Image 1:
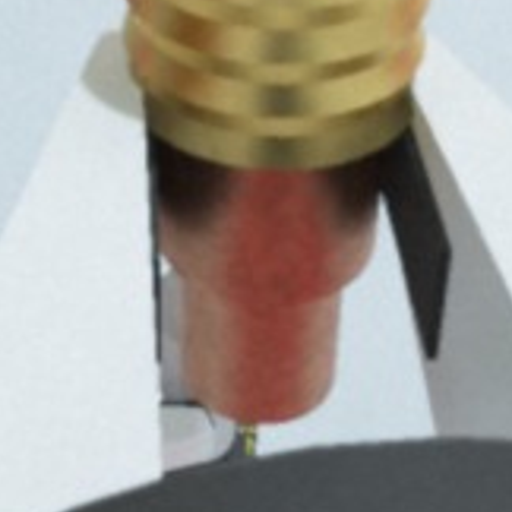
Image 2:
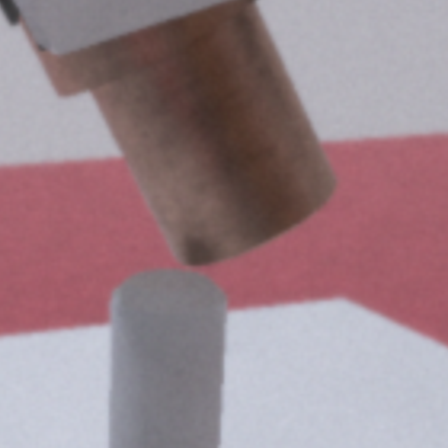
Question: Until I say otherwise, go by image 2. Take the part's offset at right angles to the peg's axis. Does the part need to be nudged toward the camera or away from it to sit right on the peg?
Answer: Toward it
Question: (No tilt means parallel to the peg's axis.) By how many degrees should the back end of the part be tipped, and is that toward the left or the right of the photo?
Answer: 27.8°, toward the right.
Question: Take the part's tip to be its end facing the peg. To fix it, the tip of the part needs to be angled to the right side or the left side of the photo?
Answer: It needs to be angled to the left side.
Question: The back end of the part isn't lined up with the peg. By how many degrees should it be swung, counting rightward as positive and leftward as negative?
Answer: +27.8°
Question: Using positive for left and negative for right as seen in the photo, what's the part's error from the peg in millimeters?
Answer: -7 mm
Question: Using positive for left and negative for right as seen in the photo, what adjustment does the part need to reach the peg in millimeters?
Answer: +7 mm
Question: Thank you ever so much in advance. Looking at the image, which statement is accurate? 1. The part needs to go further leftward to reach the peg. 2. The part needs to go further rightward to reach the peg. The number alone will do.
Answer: 1
